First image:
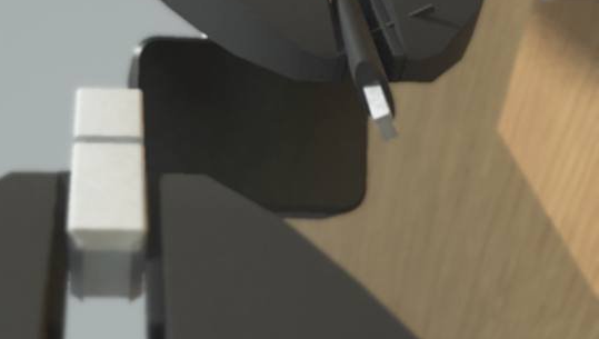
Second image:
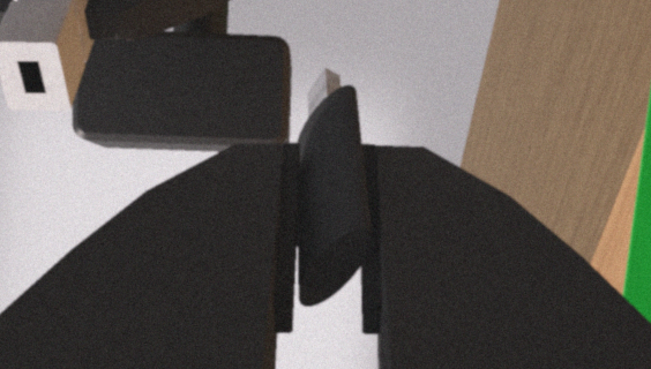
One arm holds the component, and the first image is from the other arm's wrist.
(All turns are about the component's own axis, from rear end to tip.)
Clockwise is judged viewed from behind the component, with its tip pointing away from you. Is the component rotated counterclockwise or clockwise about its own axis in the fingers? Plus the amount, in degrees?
clockwise, 31°
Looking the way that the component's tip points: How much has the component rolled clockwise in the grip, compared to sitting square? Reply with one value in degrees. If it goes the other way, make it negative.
31
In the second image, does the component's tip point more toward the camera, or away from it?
away
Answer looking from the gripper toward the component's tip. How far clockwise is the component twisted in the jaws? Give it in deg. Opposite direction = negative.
31
